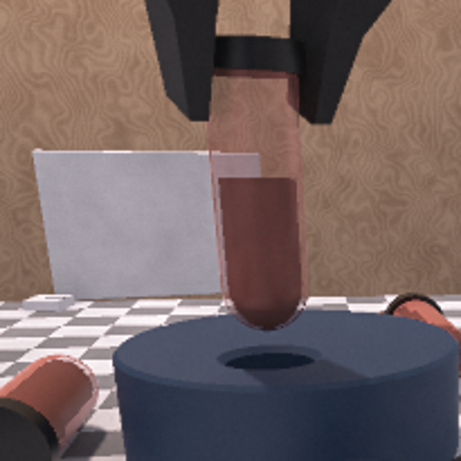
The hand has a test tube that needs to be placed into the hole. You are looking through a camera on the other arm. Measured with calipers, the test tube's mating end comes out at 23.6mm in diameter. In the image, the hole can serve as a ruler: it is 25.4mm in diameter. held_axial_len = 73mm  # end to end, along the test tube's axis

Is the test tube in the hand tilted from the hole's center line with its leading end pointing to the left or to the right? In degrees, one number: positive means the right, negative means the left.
0

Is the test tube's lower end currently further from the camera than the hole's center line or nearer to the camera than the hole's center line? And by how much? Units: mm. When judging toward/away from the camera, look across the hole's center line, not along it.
Unclear from this view: somewhere between 2.0 mm nearer and 9.0 mm further. A closer look or another angle would help.

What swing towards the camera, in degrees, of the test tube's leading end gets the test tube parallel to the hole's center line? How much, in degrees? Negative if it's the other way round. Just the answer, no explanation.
0

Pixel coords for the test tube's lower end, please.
(268, 329)

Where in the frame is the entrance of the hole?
(270, 356)

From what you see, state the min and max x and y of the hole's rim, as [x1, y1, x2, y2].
[224, 346, 315, 368]

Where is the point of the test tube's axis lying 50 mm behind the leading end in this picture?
(254, 140)

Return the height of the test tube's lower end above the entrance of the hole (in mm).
7.9 mm

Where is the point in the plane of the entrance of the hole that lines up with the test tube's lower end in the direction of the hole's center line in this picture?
(270, 356)
